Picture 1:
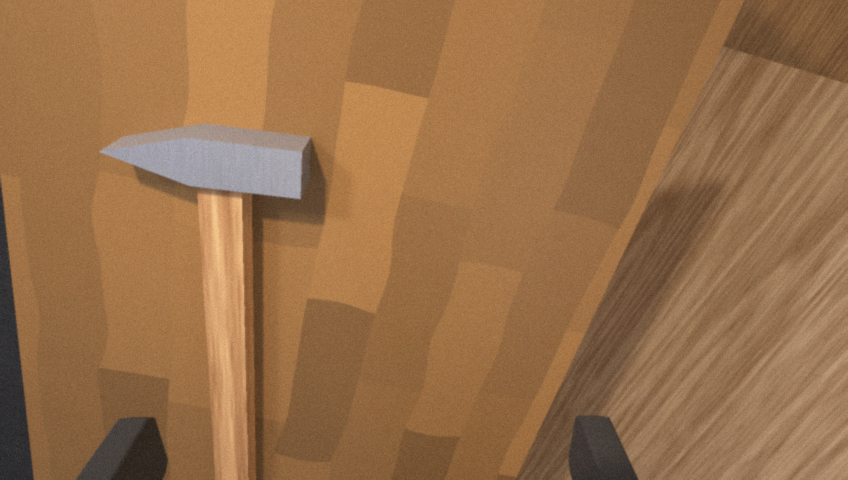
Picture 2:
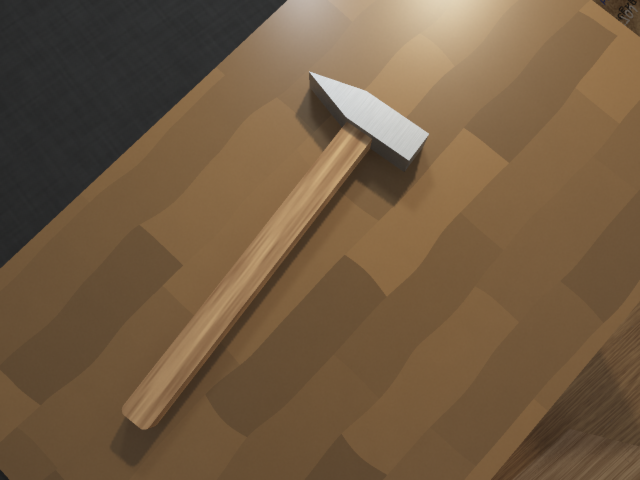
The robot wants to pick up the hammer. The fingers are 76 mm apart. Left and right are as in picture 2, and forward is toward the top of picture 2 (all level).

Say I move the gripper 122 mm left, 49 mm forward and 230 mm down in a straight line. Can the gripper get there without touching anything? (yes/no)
no
